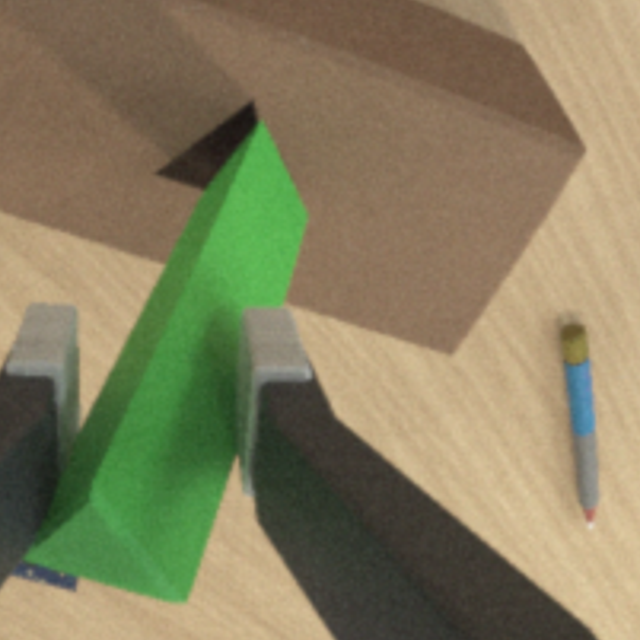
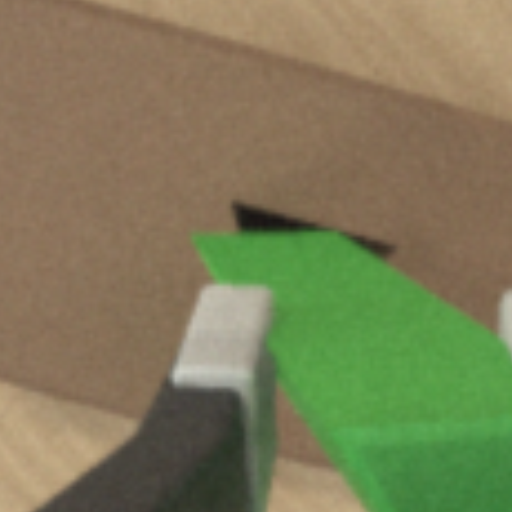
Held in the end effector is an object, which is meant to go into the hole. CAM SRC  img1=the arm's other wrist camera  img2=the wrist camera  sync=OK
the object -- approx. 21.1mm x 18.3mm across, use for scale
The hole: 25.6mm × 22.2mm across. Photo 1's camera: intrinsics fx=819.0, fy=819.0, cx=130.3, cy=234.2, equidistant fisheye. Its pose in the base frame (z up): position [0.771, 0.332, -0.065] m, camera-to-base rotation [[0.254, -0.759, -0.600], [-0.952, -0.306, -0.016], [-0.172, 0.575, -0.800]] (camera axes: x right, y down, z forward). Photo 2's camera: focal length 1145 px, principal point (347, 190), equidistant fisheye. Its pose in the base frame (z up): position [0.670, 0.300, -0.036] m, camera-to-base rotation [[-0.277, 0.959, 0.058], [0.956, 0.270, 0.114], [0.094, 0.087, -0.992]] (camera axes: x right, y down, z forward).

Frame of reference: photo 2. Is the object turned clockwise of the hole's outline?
No.
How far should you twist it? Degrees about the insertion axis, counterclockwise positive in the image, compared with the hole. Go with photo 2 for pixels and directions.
-15
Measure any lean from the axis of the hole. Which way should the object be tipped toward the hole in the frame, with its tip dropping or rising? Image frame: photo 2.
dropping
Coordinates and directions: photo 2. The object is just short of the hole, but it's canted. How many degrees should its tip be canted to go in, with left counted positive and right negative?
-9°
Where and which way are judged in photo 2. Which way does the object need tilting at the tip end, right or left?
Right
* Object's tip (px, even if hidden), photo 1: (257, 175)
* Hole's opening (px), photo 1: (227, 164)
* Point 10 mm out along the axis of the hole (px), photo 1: (223, 192)
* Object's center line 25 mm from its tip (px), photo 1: (227, 247)
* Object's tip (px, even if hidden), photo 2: (261, 274)
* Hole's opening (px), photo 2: (301, 272)
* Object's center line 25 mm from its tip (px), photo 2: (297, 313)
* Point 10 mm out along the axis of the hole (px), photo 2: (305, 284)
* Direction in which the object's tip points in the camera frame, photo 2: [-0.24, -0.12, 0.96]
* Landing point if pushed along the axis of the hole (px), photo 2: (261, 271)
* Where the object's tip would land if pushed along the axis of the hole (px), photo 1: (258, 167)
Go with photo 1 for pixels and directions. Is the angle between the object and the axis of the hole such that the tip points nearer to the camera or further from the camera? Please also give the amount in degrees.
2° further
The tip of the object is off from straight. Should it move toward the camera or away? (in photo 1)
toward
